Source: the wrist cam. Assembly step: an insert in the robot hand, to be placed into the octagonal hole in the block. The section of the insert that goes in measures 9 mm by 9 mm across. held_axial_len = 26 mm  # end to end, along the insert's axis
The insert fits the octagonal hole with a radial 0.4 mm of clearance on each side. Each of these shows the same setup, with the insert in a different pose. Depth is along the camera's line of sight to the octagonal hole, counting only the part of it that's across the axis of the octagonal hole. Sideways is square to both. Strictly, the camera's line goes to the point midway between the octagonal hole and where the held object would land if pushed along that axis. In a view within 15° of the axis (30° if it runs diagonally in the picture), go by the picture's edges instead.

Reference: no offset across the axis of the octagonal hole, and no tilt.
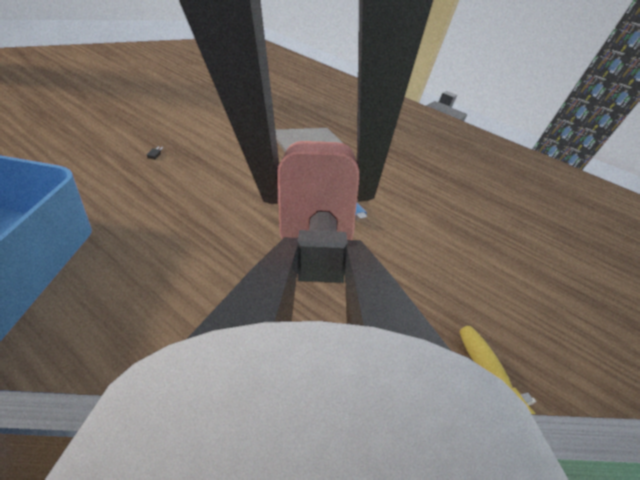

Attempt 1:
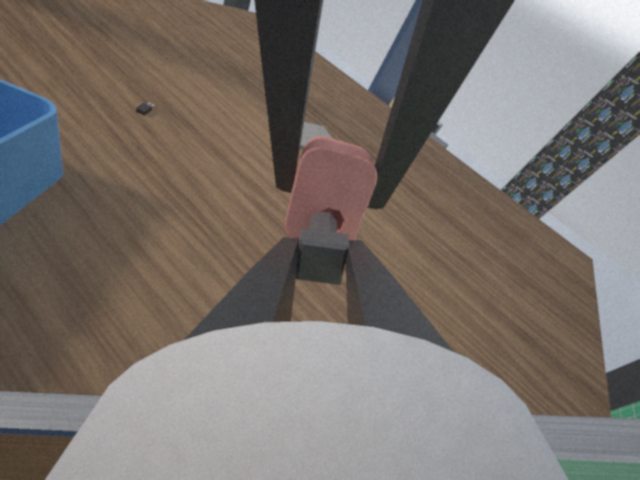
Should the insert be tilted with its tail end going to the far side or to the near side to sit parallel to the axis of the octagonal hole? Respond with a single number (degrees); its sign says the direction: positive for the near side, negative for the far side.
0
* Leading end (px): (322, 223)
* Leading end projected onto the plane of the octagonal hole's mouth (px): (322, 221)
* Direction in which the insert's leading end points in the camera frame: [0.03, -0.48, 0.87]
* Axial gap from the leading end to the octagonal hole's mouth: 2.2 mm

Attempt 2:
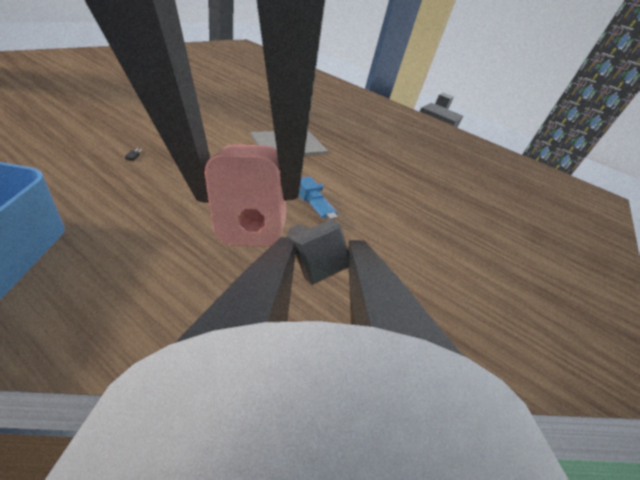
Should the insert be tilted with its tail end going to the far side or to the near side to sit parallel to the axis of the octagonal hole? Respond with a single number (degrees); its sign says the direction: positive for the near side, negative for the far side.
-23
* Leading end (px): (298, 237)
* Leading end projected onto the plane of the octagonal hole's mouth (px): (300, 224)
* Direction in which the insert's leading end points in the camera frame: [-0.36, -0.19, 0.91]
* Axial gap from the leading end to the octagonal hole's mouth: 10.4 mm

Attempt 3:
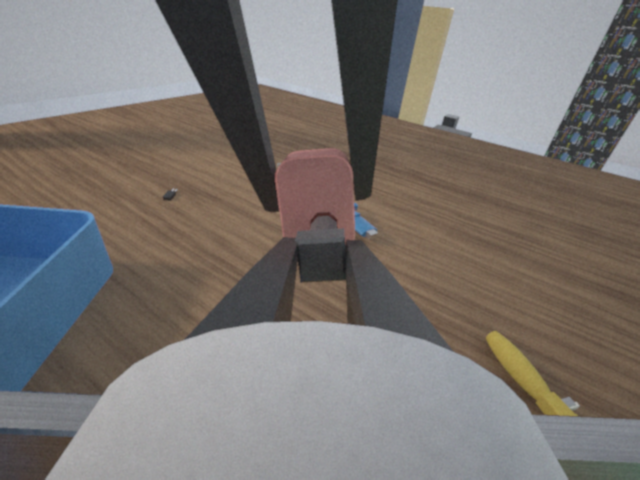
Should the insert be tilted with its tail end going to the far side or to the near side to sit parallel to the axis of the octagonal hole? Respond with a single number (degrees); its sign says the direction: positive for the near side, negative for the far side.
0
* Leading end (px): (324, 228)
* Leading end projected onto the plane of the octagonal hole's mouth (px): (324, 225)
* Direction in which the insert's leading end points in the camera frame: [0.04, -0.39, 0.92]
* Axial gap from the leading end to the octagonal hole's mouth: 2.9 mm

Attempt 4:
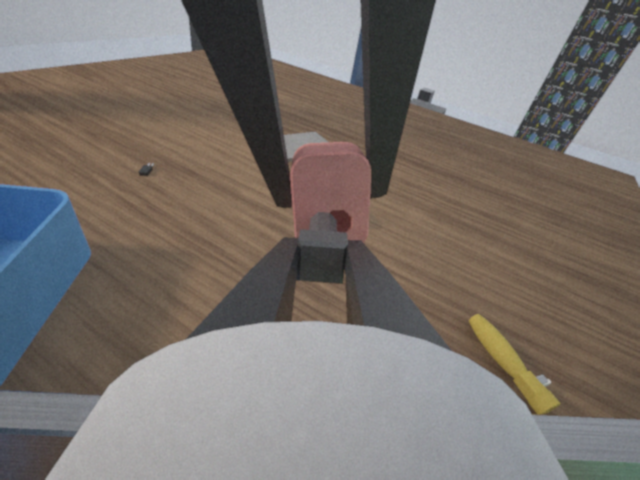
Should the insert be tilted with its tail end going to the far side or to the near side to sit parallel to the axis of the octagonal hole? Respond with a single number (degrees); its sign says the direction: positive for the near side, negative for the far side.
0
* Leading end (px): (323, 223)
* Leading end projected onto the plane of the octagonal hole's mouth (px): (322, 223)
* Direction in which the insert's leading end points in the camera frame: [0.03, -0.48, 0.88]
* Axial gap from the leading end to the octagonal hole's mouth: 0.5 mm

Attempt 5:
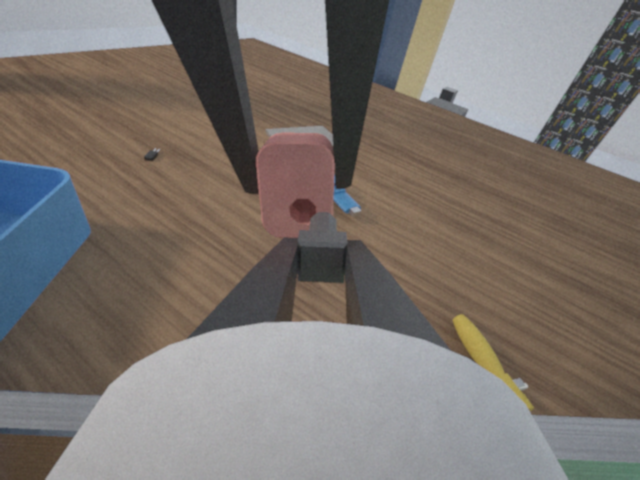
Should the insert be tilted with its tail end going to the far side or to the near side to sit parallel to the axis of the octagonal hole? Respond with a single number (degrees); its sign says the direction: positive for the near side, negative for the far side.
0
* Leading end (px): (323, 223)
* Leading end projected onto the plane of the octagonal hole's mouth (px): (323, 216)
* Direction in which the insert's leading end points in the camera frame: [0.03, -0.48, 0.88]
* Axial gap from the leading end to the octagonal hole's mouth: 6.0 mm

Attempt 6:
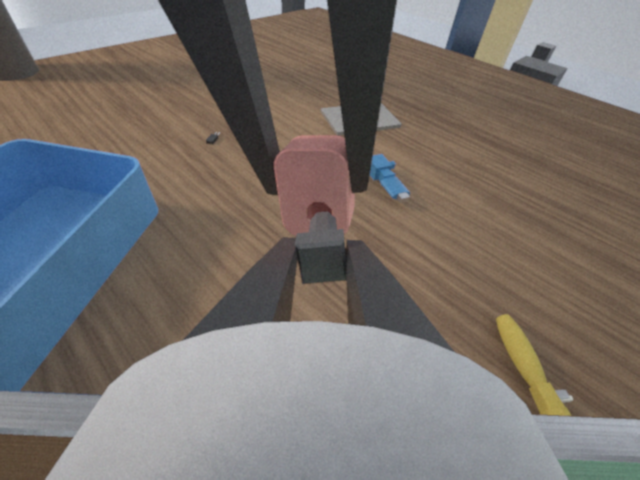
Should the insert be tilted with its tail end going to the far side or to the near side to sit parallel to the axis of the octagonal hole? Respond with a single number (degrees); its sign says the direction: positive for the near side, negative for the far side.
-9
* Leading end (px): (323, 223)
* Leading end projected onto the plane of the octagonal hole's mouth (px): (328, 212)
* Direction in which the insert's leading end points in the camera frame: [0.03, -0.48, 0.88]
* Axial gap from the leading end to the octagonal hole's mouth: 8.6 mm

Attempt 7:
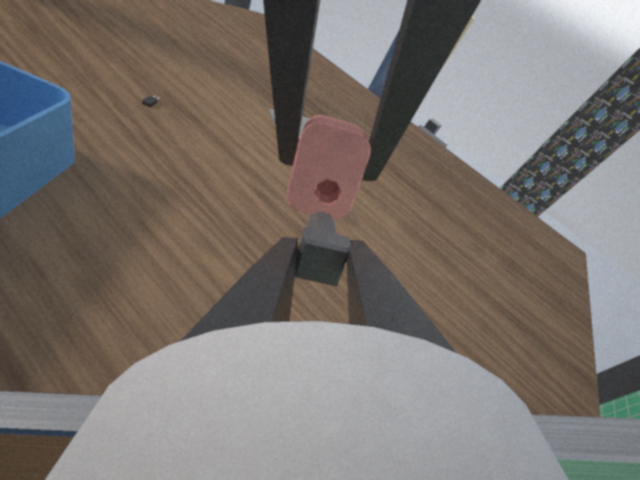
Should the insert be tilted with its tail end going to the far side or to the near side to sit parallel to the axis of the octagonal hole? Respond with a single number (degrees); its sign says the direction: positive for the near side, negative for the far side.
0
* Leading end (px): (321, 223)
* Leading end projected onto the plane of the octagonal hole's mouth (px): (322, 203)
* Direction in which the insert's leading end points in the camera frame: [0.01, -0.49, 0.87]
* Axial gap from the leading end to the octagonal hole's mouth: 18.2 mm
